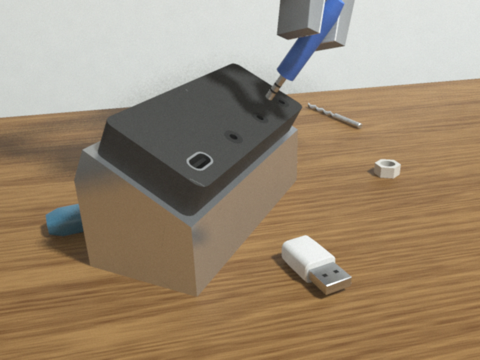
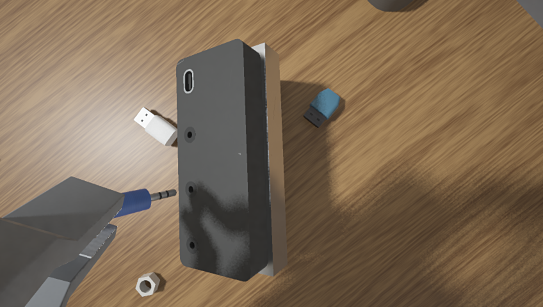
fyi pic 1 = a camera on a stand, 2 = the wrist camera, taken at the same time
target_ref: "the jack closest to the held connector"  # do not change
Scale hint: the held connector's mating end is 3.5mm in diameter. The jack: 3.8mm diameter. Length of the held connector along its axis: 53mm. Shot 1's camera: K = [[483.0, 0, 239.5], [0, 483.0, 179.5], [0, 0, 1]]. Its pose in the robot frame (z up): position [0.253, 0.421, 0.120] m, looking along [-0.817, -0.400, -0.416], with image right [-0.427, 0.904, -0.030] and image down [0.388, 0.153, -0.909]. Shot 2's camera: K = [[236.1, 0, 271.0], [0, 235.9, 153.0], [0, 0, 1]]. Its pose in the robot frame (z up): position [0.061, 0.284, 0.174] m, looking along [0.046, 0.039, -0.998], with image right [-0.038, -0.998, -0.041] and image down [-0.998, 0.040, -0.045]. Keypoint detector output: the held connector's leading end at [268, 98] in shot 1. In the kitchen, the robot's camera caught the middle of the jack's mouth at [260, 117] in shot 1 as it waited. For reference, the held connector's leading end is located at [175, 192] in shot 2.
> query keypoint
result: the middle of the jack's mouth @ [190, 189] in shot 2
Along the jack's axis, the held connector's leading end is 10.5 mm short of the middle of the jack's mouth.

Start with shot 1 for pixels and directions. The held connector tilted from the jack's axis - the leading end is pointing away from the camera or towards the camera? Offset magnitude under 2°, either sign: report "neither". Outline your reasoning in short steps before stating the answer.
If it were straight, the held connector would be seen about 66° from end-on
It's seen about 70° from end-on
Its rear end leans 70 - 66 = 4° away from the camera, so its leading end points towards the camera
So: Towards

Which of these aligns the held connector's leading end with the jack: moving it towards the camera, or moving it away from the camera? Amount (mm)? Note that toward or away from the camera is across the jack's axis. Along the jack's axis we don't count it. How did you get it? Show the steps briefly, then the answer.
Shot 1: leading end at [268, 98], jack at [260, 117]
Shot 2: leading end at [175, 192], jack at [190, 189]
Let g be the gap along the axis, d the offset away from shot 1's camera, and s the offset to the right in shot 1
s ≈ -0.8 mm
In shot 1 it looks 9.5 mm out along the axis: 0.9 g + 0.44 d = 9.5
In shot 2 it looks 0.2 mm across the axis (down is positive): 0.99 d + 0.11 s = 0.2
Solving: g = 10.4 mm, d = 0.3 mm
So: Towards, 0.3 mm
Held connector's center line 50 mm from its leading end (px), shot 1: [334, 5]
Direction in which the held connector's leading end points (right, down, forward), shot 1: [-0.53, 0.70, 0.49]
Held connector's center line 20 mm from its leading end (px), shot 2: [131, 202]
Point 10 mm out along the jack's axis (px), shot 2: [174, 191]
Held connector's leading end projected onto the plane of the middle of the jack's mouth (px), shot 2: [192, 189]
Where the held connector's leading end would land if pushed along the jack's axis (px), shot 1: [258, 116]

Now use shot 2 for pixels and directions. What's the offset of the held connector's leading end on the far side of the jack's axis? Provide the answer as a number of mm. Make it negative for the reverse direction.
-0.8

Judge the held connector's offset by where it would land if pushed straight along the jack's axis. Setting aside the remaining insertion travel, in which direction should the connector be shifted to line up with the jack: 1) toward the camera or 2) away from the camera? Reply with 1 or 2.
2
